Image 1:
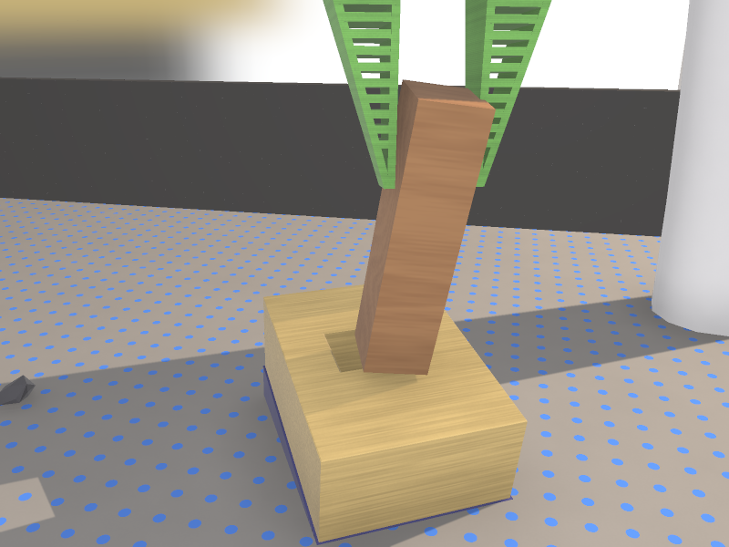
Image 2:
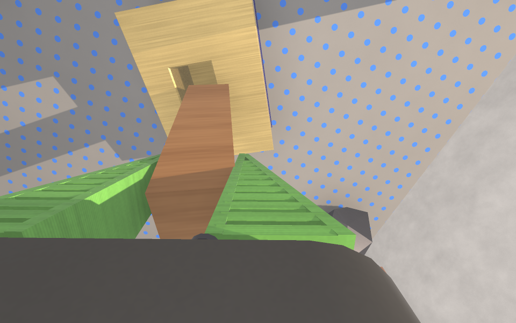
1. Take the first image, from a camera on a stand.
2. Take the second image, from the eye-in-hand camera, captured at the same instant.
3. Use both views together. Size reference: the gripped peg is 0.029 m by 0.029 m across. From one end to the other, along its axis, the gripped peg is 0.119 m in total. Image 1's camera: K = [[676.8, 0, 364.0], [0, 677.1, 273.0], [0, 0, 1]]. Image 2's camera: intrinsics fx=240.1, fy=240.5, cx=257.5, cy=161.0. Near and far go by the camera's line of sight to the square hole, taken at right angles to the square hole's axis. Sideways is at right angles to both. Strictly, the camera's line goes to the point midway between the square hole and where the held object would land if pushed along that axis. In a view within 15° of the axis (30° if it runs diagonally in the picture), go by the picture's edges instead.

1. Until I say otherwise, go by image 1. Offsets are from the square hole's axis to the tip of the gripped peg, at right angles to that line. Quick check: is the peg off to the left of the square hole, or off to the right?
It's off to the right.

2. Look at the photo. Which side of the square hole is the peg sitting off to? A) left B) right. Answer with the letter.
B

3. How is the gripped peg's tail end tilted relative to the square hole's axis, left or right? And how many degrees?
6° right

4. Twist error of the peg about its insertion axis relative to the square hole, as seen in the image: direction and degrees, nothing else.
clockwise 9°

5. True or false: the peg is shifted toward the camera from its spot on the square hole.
True

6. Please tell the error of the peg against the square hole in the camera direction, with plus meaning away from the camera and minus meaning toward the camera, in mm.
-9.8 mm

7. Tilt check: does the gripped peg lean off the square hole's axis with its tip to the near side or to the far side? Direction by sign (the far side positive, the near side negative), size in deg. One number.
-3
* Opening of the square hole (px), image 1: [363, 346]
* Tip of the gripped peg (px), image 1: [389, 354]
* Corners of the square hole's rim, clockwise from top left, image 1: [324, 332], [383, 324], [404, 360], [341, 370]
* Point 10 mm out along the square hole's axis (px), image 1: [364, 328]
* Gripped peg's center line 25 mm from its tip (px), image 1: [400, 307]
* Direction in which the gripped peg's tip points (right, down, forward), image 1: [-0.16, 0.87, 0.47]
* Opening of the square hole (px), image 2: [196, 86]
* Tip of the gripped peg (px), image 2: [210, 103]
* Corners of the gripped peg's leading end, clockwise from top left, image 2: [188, 85], [228, 83], [230, 120], [194, 122]
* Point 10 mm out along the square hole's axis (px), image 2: [193, 90]
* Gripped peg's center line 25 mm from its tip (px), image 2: [209, 116]
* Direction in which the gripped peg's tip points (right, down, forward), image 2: [-0.12, -0.55, 0.83]
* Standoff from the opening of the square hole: 3.9 mm
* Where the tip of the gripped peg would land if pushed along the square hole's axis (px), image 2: [211, 101]
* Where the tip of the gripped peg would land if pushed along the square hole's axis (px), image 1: [389, 360]
